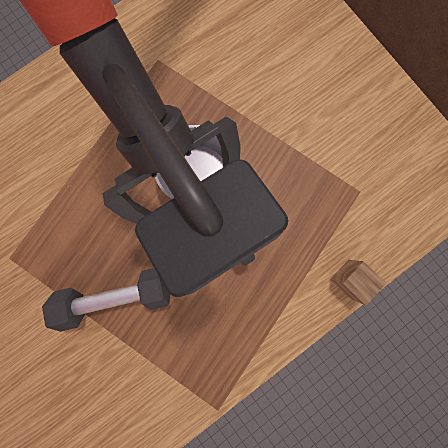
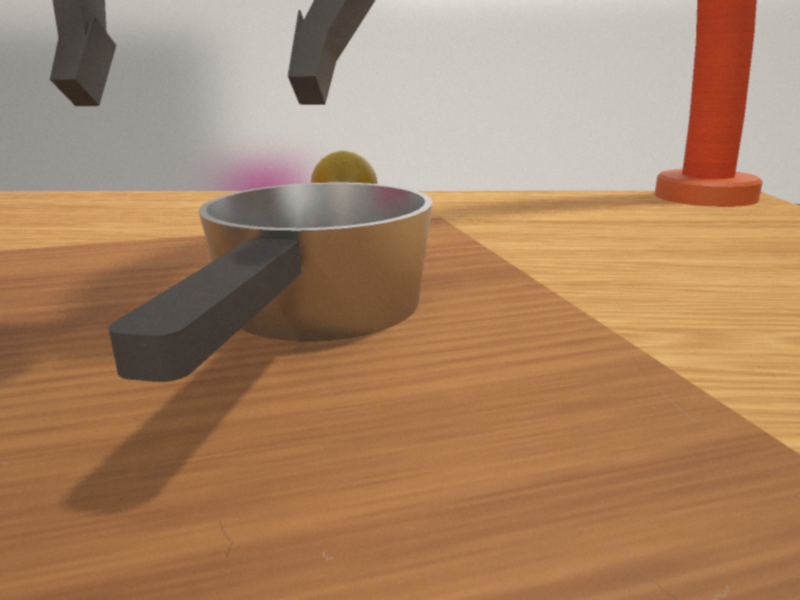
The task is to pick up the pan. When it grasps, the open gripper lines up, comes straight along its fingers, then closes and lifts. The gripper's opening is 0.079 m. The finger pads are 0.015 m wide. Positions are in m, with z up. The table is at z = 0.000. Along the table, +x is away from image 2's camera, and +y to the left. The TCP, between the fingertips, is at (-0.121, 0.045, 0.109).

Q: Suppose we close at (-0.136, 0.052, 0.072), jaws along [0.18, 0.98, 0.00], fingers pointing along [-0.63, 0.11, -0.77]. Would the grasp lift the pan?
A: No.
